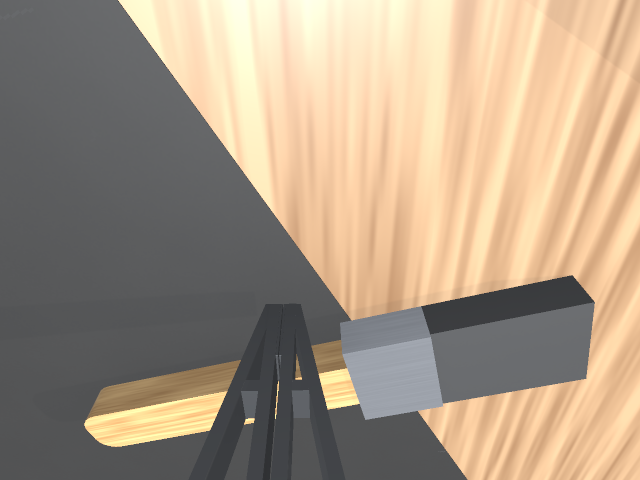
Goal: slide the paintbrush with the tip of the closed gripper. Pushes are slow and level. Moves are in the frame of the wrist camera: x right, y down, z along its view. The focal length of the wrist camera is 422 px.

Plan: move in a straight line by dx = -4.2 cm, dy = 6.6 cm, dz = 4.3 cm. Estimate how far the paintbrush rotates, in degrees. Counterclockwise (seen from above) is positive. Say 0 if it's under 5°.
25

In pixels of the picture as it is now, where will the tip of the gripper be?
[185, 465]

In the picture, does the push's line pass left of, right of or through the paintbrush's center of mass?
Left of it
